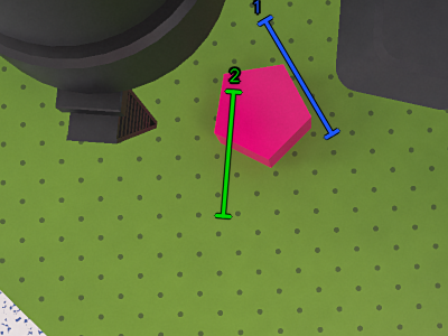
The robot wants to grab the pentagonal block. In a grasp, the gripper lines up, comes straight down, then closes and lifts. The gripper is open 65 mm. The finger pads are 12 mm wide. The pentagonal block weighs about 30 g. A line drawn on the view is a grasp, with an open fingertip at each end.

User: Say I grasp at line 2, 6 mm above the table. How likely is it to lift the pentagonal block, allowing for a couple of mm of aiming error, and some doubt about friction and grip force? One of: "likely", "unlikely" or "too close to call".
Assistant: unlikely
